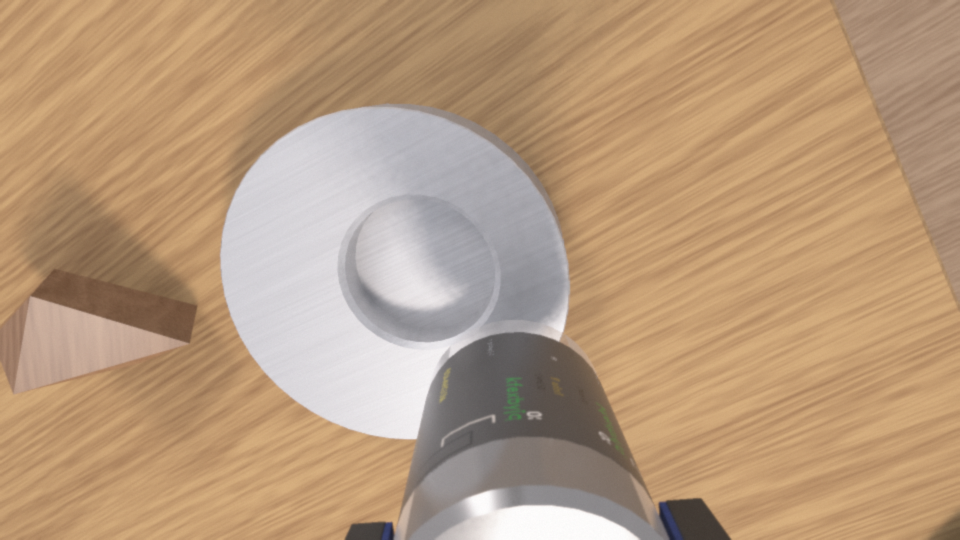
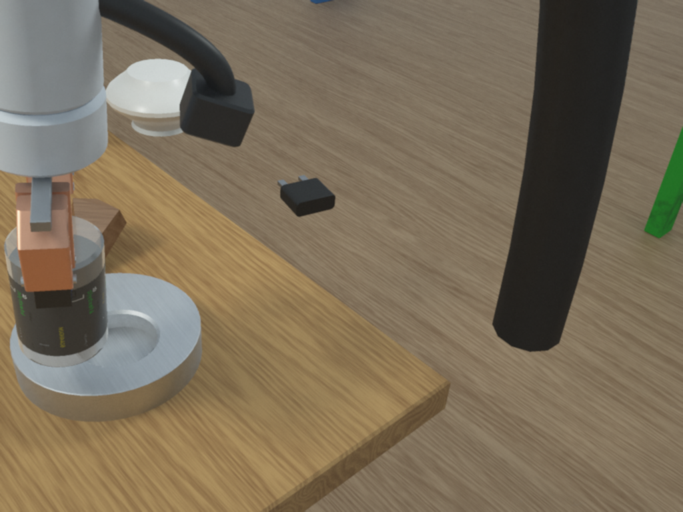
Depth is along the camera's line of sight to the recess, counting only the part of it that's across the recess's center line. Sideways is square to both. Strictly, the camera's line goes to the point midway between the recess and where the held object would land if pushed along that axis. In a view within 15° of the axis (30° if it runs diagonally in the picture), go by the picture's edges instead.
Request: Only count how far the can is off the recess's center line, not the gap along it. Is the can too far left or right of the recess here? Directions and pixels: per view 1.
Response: right
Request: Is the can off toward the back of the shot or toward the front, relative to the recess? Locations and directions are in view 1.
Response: Toward the back
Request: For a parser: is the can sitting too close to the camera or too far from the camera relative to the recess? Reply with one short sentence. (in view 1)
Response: It is too far from the camera.
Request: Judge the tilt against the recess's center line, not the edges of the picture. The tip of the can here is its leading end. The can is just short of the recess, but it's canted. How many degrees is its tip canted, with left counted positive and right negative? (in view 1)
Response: +3°
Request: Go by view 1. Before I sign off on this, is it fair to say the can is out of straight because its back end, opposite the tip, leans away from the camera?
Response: No
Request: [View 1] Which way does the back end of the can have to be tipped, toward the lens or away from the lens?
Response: Away from the lens
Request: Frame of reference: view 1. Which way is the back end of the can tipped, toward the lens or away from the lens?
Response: Toward the lens
